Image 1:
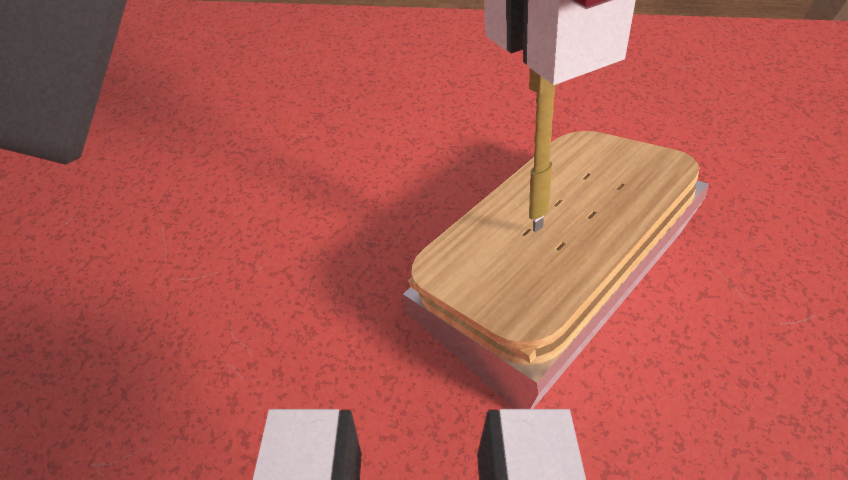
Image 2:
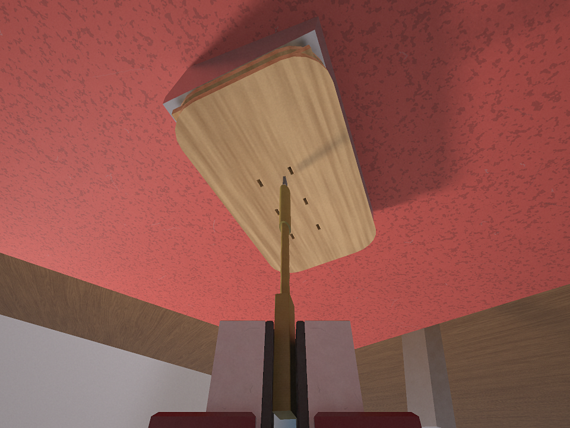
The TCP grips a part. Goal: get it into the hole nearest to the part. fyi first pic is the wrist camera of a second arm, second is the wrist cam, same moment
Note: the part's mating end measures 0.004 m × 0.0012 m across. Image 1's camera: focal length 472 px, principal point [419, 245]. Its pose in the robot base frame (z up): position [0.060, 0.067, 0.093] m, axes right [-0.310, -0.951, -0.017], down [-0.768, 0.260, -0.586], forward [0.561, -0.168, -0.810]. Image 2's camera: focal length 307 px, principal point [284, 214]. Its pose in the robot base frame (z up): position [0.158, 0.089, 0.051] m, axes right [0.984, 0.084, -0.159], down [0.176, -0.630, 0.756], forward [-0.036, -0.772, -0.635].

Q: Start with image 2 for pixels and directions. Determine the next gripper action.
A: Tilt the part's rear end 7 degrees right, pivoting on its tip. Turn it 11 degrees counterclockwise, as seen from its rear end. Shift the part 3.3 mm right and 2.8 mm toward the camera. Then guide it straight in.

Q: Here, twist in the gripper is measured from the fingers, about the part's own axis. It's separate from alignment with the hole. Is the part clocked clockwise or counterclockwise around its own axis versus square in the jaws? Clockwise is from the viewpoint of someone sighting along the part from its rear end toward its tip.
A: Counterclockwise
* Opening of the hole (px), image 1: [526, 231]
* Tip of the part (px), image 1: [537, 229]
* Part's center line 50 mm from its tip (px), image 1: [544, 112]
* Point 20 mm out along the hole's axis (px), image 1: [522, 189]
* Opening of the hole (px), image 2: [290, 170]
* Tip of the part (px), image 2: [285, 179]
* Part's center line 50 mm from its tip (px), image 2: [285, 276]
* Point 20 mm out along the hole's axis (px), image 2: [297, 200]
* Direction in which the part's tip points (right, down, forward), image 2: [0.00, -0.72, 0.69]
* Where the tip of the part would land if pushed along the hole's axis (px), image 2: [284, 177]
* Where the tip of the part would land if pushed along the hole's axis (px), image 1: [538, 232]
